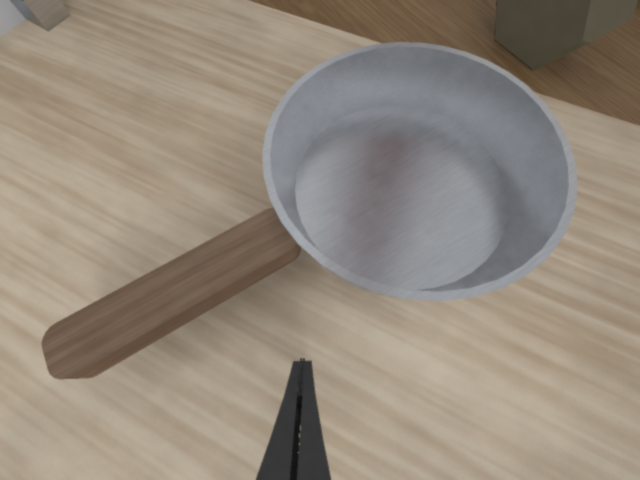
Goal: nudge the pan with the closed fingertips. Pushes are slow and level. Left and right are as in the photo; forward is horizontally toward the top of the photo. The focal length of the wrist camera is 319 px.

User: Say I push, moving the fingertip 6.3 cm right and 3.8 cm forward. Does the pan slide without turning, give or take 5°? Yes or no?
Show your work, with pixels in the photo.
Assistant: The push goes from [303, 372] to [442, 282].
In the photo, it goes mostly right.
The center of mass is at [390, 185].
The push's line passes below the center of mass.
Pushing right, below the center of mass, turns it counterclockwise.
Answer: No
